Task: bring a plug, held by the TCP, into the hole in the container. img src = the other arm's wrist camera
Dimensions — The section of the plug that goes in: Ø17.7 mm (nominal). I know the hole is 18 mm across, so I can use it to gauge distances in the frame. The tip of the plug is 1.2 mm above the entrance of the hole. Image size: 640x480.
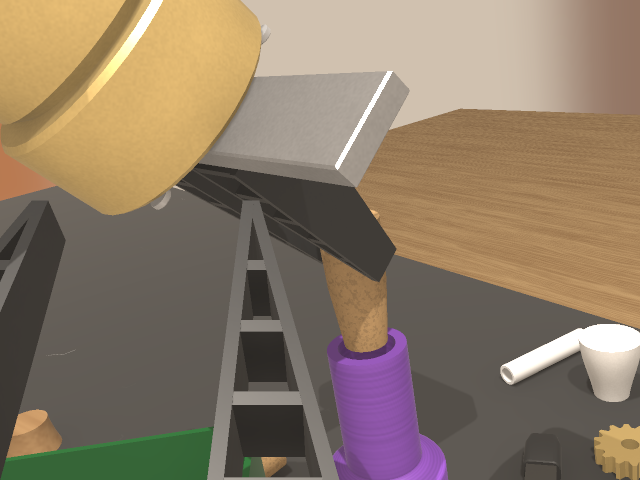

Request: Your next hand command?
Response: It's lined up and straight, so guide it straight in.
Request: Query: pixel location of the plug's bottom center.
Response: (366, 341)
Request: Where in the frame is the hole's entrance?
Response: (366, 345)
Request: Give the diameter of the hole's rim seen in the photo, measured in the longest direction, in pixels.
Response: 58 px
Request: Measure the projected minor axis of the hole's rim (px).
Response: 27 px
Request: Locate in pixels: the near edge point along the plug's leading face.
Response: (367, 351)
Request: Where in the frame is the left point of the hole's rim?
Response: (337, 349)
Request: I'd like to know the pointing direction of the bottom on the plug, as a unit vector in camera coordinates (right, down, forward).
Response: [0.16, 0.93, 0.32]
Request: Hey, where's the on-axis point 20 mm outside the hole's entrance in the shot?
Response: (357, 285)
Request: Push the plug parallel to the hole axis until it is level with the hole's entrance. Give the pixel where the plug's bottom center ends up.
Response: (366, 344)
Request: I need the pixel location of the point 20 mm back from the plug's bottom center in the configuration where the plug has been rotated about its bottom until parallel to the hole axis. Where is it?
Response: (356, 282)
